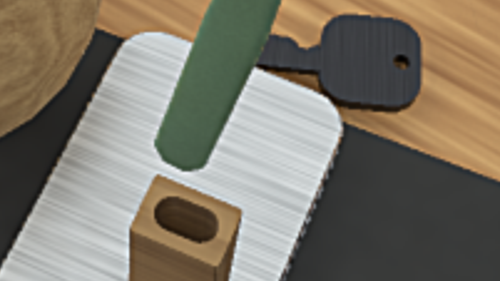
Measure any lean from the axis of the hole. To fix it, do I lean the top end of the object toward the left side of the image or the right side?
Left side
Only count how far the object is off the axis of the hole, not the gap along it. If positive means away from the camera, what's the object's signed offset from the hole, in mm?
+0.9 mm
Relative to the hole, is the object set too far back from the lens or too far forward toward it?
Too far back from the lens, 0.9 mm.
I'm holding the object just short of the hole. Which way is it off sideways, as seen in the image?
Left.
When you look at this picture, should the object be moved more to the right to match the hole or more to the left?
right
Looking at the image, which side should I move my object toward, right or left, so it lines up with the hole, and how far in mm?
Right, 2.8 mm
